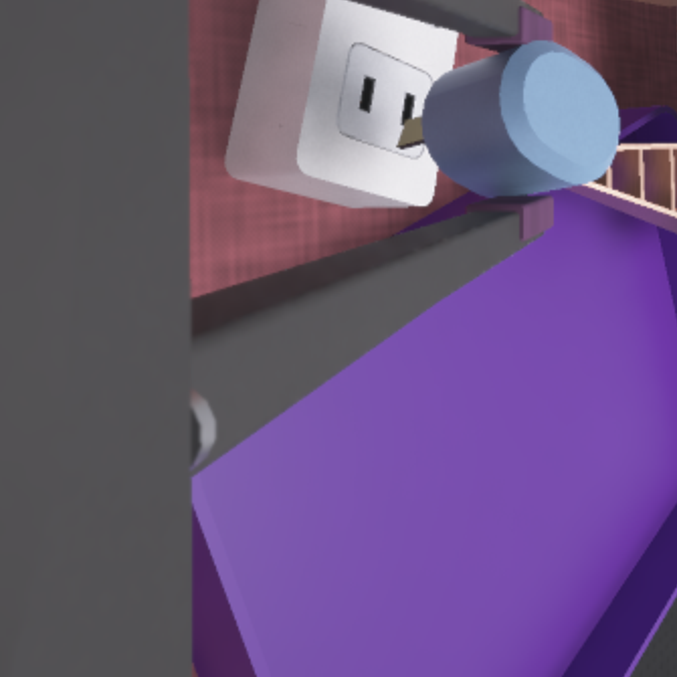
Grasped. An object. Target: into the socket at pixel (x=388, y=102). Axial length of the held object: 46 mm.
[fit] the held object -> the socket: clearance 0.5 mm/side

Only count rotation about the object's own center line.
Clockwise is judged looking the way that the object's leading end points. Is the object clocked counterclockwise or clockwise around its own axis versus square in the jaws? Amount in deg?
27° clockwise

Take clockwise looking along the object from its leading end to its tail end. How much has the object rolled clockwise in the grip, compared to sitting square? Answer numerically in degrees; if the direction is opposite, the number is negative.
-27

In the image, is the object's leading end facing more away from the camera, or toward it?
Away

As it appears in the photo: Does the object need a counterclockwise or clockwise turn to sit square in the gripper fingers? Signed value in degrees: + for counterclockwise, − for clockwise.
27

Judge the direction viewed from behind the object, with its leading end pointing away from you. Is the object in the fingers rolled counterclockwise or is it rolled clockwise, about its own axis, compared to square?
Clockwise
